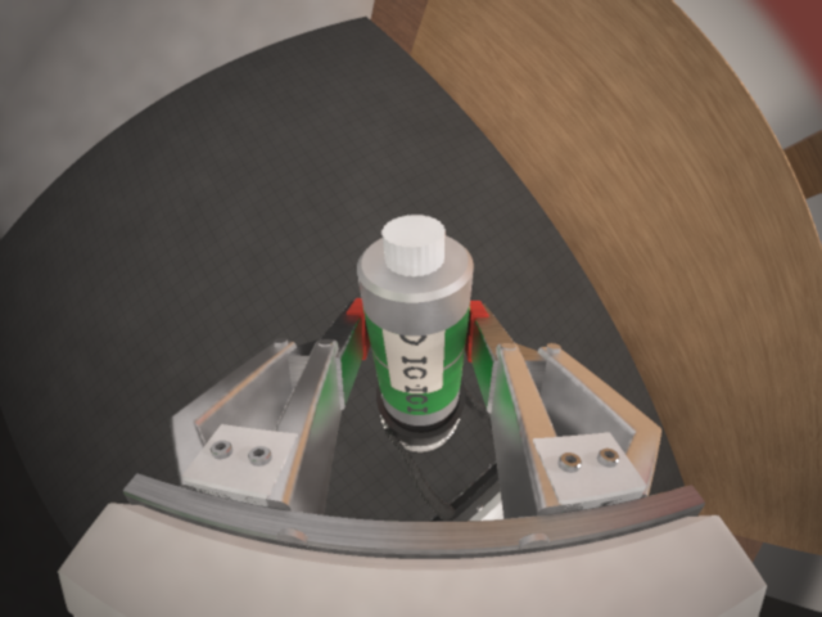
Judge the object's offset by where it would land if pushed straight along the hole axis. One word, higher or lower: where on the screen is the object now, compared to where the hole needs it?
lower

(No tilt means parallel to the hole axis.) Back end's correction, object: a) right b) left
a

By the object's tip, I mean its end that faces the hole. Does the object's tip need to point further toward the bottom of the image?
No

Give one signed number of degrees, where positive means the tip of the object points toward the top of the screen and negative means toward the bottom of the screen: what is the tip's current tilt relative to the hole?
-16
